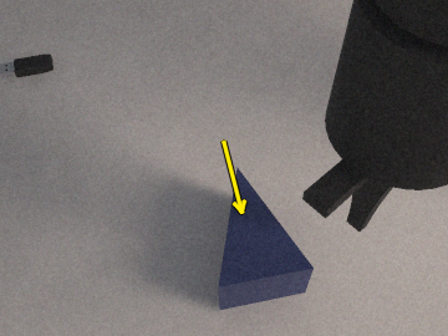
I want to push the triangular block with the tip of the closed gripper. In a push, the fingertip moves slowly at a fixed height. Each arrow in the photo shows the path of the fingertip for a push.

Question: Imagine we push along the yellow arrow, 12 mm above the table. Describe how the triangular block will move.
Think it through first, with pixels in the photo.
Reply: The push goes from (223, 142) to (241, 212).
In the photo, it goes mostly down.
The center of mass is at (254, 250). Projected to the push's height, it's at (254, 255).
The push's line passes through the center of mass.
Pushing down, through the center of mass, slides it with almost no turn.
Answer: It slides along with almost no turn.
